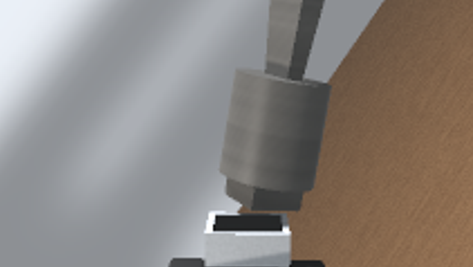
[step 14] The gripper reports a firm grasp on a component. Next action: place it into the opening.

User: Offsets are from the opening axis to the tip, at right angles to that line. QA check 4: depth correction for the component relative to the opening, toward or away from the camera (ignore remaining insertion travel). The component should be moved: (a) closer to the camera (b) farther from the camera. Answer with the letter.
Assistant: a
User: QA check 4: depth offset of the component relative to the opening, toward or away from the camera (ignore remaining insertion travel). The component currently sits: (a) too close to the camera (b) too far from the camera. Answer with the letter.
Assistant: b
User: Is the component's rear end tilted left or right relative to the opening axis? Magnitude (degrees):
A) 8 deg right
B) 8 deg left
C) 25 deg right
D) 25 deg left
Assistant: A
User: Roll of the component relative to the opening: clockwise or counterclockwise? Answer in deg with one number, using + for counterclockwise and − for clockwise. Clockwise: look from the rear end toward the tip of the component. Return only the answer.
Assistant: 29
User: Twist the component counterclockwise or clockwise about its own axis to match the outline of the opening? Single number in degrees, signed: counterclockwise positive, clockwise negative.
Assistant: -29
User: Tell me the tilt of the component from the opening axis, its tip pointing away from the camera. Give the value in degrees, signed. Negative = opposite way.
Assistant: 0
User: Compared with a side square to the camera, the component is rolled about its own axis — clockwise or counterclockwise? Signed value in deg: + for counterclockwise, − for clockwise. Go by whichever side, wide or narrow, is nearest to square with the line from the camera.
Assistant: 32
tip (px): [261, 203]
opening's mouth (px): [247, 222]
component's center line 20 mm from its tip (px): [276, 114]
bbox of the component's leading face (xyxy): [226, 195, 298, 211]
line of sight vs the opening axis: 75 deg
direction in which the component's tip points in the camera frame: [-0.16, 0.98, 0.12]
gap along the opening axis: 1.9 mm
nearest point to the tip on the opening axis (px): [248, 214]
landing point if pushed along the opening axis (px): [261, 211]
